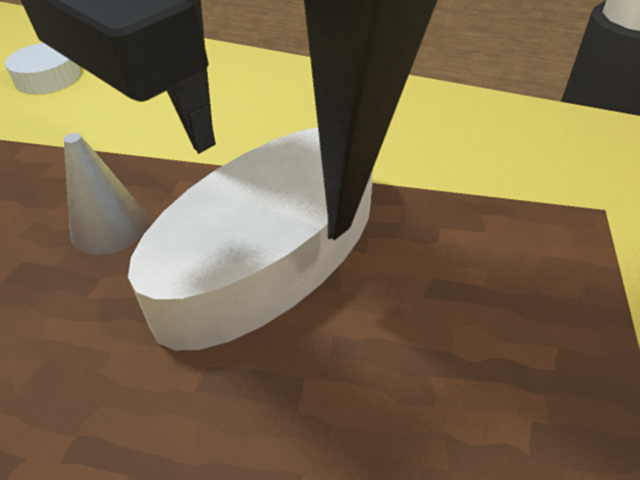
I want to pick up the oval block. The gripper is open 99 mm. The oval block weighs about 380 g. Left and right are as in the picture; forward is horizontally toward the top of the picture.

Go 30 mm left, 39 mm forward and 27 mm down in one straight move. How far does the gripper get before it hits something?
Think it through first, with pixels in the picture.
Path of the gripper's tip: [266, 187] to [226, 179]
Height above the table: 50 mm to 24 mm
After 19 mm, a finger hits the oval block at [307, 232].
Answer: About 19 mm
